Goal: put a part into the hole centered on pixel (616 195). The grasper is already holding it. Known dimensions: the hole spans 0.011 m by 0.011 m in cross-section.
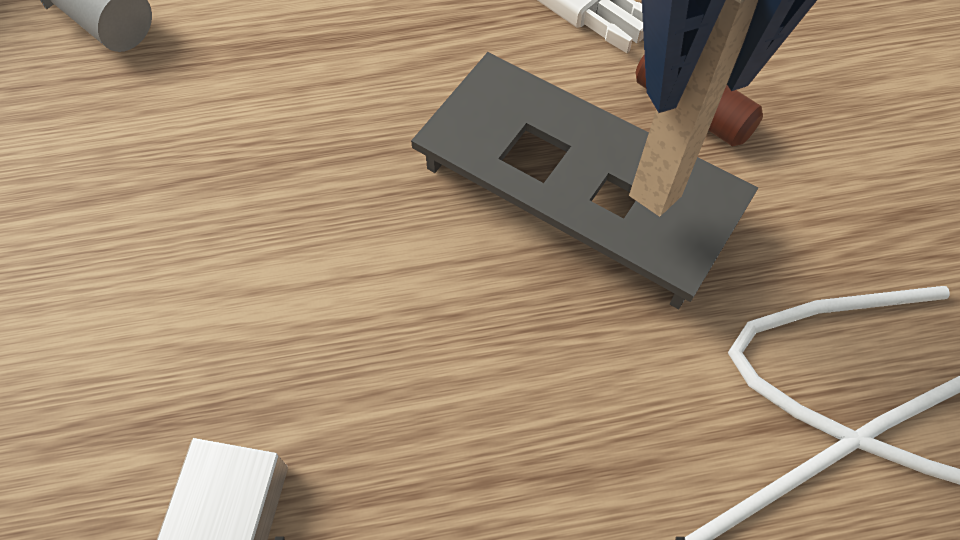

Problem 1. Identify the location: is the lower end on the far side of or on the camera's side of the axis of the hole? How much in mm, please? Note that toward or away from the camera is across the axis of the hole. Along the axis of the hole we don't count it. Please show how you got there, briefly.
Lower end at (655, 196), hole at (616, 195)
Gap along the axis ≈ 14.3 mm
Pushed straight in, it lands at (645, 224)
Its miss has a component of 20.1 px towards the camera
Scale that way ≈ 3.03 px/mm
Offset = 20.1 / 3.03 = 6.6 mm
Answer: 6.6 mm to the camera's side
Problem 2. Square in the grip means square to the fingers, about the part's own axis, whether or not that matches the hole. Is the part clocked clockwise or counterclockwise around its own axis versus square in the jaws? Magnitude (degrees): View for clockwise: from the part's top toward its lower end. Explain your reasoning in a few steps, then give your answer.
Across its lower end, its midline runs from (639, 186) to (670, 207)
Square in the fingers, that would run from (646, 183) to (663, 210)
So it's rolled about 27° counterclockwise
Answer: 27° counterclockwise
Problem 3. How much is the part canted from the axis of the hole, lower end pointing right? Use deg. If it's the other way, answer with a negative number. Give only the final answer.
-1
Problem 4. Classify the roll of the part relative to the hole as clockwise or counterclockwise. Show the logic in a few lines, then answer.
Across its lower end, its midline runs from (639, 186) to (670, 207)
Matched to the hole, that would run from (638, 188) to (672, 205)
So it's rolled about 10° clockwise
Answer: Clockwise
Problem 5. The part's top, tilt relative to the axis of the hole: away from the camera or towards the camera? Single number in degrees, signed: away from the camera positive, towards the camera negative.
9
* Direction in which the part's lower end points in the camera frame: [-0.06, 0.58, 0.81]
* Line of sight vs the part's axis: 43°
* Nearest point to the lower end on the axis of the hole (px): (624, 166)
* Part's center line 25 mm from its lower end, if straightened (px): (675, 138)
